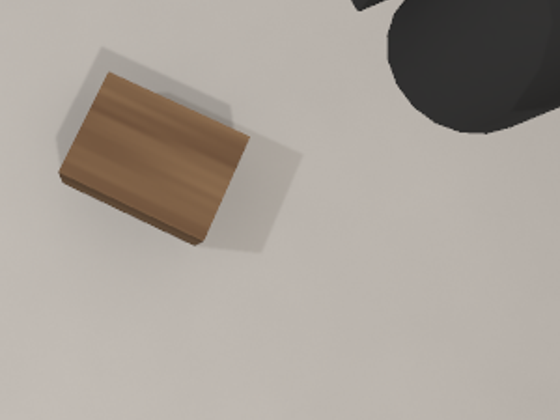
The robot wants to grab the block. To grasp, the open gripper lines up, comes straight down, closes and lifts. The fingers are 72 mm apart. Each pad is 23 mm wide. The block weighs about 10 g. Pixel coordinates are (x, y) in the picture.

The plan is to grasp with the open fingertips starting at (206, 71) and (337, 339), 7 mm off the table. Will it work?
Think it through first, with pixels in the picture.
Way in: clear.
The fingers overlap it by 11 mm from their tips.
They meet a corner or a slope.
That's too steep for friction to hold.
Answer: No
